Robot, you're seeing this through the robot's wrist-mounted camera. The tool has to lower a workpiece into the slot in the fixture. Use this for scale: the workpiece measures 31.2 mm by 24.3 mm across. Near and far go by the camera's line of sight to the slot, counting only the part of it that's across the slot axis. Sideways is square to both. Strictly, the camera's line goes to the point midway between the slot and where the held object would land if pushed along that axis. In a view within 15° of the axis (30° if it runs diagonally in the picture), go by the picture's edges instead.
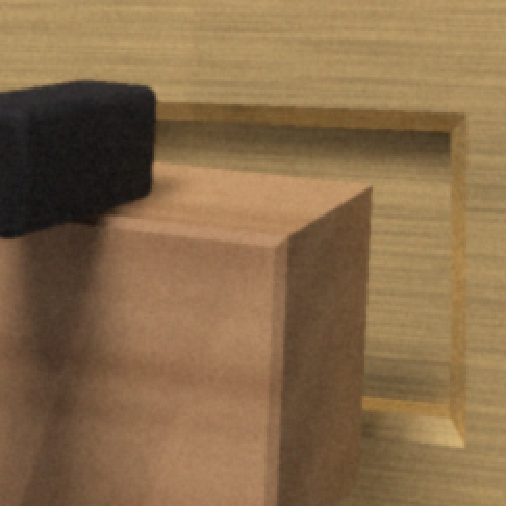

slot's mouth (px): (274, 266)
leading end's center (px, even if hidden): (189, 307)
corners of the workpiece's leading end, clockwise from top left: (35, 156), (366, 191), (353, 468), (26, 415)
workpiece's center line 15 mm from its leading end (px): (118, 352)
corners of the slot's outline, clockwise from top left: (115, 119), (445, 134), (444, 423), (114, 389)
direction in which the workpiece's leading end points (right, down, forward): [0.33, -0.03, 0.94]
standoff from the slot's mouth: 20 mm
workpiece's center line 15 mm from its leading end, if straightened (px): (112, 345)
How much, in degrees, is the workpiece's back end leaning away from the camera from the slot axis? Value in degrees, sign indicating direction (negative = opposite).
-1
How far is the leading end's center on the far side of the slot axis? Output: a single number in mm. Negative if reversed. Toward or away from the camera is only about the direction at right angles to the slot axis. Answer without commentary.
0
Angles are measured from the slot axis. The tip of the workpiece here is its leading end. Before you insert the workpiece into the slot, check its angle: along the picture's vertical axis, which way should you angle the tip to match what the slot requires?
Down
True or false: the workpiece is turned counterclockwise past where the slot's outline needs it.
False
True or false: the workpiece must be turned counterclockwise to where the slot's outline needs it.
True
